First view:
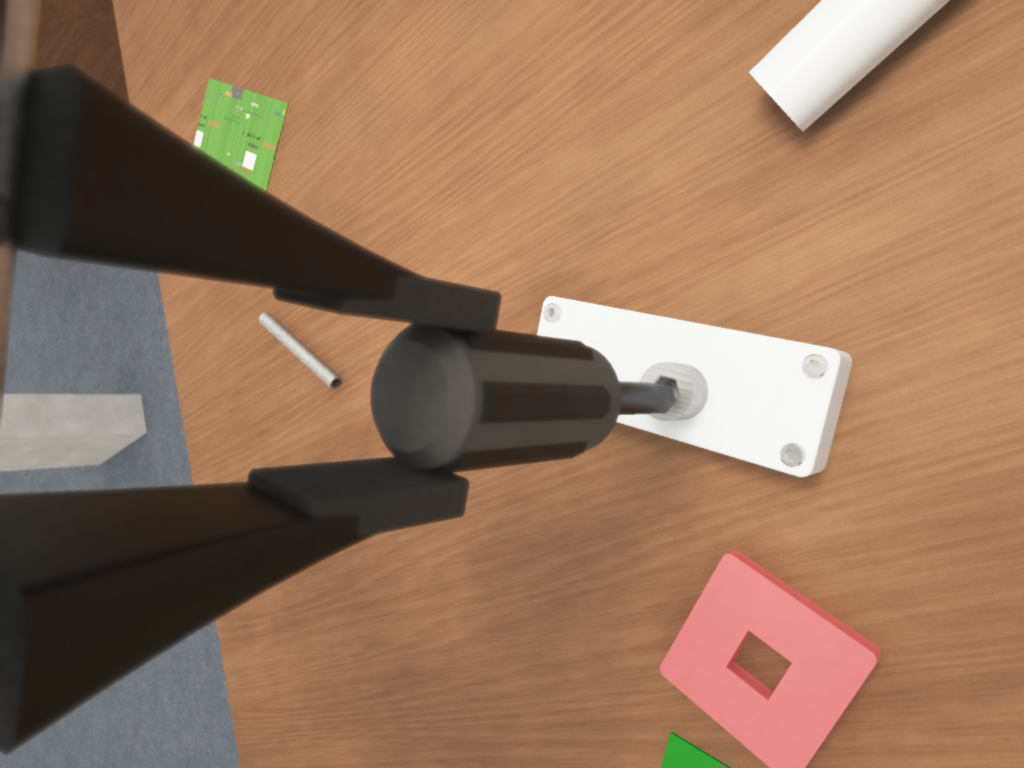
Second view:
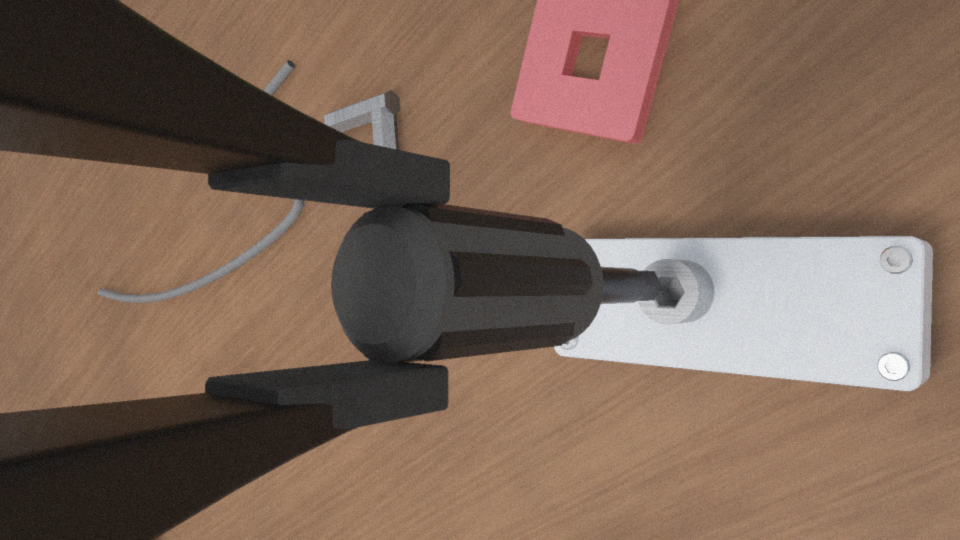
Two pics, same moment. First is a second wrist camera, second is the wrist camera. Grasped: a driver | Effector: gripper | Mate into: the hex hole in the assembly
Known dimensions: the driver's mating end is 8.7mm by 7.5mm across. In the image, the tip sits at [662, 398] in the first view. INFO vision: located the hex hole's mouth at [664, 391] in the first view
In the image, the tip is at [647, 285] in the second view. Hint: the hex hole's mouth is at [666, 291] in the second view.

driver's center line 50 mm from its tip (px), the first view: [564, 397]
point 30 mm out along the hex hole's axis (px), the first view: [613, 389]
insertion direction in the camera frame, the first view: [0.61, 0.02, 0.79]
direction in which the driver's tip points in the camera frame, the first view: [0.61, 0.02, 0.79]
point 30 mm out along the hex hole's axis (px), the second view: [612, 292]
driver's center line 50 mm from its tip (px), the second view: [541, 285]
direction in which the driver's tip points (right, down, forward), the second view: [0.61, 0.02, 0.79]
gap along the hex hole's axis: 6.0 mm
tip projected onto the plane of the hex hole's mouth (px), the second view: [657, 285]
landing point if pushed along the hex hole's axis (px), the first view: [671, 398]

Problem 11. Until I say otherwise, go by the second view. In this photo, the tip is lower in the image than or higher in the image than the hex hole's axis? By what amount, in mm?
higher, 1.5 mm

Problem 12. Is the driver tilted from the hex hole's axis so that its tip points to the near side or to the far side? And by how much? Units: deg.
0°

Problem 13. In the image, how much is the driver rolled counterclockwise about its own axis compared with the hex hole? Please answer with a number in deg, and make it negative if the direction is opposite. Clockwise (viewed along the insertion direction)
1

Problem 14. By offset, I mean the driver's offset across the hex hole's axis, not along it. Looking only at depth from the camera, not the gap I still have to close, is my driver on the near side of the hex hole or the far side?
It's on the far side.

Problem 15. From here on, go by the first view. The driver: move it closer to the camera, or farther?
Farther

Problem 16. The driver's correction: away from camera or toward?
Away from the camera.
